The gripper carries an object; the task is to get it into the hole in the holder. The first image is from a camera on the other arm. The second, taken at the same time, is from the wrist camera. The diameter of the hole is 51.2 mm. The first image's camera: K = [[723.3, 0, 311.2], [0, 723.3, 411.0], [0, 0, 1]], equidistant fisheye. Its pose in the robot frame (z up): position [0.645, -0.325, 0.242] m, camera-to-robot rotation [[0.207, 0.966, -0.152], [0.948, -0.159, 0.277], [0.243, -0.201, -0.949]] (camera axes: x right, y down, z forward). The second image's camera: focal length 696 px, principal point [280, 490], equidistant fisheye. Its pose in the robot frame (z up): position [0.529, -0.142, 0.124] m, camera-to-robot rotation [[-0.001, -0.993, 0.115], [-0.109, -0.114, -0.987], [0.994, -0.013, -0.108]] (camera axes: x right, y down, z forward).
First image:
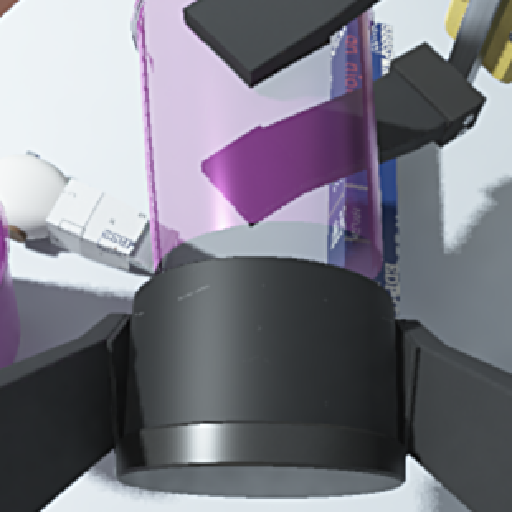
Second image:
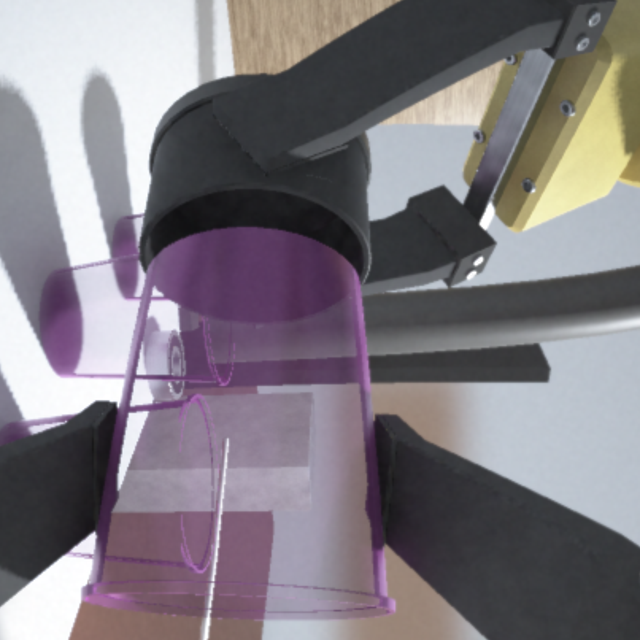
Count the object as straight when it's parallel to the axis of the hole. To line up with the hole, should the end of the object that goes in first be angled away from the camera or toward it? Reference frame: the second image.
away
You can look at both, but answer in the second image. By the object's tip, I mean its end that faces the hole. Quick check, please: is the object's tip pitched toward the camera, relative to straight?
Yes
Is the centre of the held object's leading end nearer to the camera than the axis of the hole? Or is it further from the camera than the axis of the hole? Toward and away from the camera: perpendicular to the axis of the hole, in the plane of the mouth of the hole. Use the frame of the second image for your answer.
Nearer
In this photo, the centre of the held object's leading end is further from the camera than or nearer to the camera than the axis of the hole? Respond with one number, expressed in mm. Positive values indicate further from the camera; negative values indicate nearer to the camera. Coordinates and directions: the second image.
-0.9
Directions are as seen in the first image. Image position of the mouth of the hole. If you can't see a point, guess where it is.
[263, 308]
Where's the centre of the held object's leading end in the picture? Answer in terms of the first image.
[268, 273]
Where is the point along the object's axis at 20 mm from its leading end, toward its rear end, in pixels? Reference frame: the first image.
[263, 191]
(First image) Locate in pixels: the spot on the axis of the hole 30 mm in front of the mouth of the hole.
[267, 183]
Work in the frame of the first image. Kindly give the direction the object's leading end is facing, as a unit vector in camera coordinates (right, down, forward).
[0.08, 0.98, -0.20]
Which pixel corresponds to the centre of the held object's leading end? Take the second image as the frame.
[252, 289]
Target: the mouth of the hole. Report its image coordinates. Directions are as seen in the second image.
[254, 263]
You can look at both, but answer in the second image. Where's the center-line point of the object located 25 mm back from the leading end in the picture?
[247, 390]
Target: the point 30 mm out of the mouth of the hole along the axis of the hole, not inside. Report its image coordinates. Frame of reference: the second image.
[248, 375]
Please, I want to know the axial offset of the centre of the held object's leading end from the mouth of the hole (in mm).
8.1
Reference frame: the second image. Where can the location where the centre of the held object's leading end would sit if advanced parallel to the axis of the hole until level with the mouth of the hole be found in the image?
[254, 261]
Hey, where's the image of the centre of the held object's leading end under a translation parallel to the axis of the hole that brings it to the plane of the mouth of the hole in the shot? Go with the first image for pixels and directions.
[268, 308]
